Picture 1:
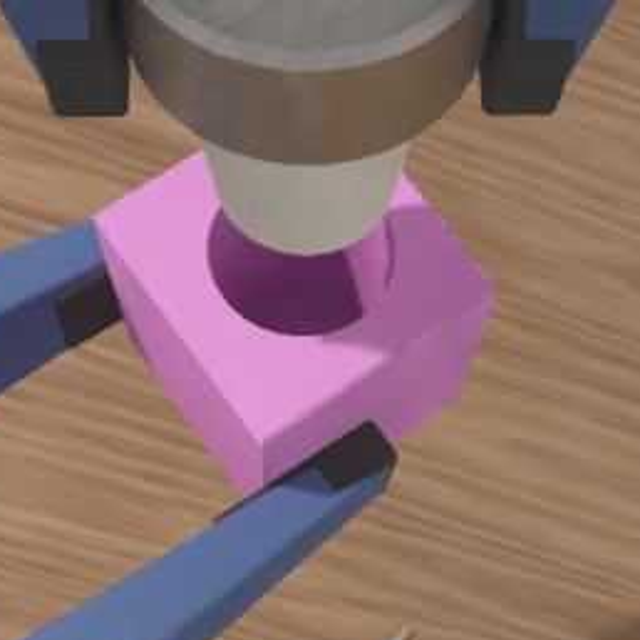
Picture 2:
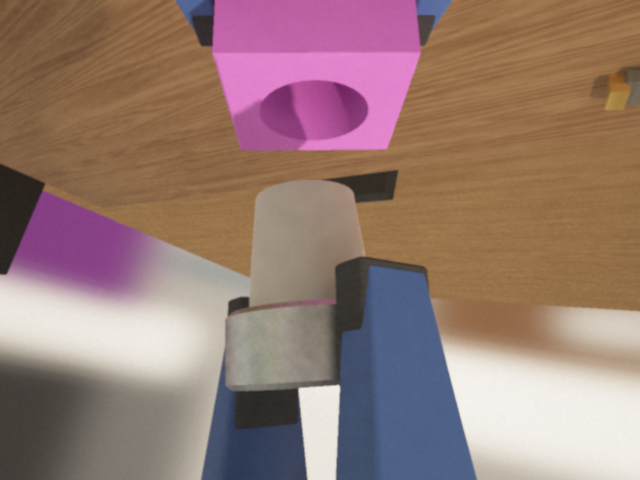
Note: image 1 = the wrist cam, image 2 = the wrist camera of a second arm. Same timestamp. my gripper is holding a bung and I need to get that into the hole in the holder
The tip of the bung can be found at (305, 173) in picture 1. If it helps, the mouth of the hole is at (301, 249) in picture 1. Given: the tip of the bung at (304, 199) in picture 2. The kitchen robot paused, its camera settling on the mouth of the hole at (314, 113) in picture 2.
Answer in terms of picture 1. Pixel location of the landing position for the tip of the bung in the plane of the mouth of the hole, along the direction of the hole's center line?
(303, 269)

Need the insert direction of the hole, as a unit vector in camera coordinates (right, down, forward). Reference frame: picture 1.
[-0.03, 0.22, 0.98]

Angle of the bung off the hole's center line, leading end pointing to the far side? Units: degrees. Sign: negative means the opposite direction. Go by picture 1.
-2

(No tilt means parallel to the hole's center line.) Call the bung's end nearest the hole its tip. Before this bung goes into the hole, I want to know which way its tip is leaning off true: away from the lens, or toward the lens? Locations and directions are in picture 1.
Toward the lens

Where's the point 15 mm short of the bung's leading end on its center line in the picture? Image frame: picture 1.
(305, 79)

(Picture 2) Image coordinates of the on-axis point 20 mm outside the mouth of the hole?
(316, 195)

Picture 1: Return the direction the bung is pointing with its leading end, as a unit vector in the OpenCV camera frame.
[-0.02, 0.26, 0.97]

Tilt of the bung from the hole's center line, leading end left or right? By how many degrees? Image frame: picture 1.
1 degree right

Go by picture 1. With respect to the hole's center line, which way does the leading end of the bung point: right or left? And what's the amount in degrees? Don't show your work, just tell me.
1 degree right

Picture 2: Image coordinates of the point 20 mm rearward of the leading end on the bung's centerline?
(310, 293)

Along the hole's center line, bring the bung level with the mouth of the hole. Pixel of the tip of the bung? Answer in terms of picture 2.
(303, 110)

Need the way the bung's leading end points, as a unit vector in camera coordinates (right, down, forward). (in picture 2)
[-0.06, -0.96, 0.27]

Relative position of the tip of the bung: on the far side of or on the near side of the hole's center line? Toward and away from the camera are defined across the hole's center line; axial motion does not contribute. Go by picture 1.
Near side

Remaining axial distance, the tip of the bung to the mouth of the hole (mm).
22 mm

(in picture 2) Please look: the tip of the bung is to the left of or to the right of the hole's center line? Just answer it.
Left

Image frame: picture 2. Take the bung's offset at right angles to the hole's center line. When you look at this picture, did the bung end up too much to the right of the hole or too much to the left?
left
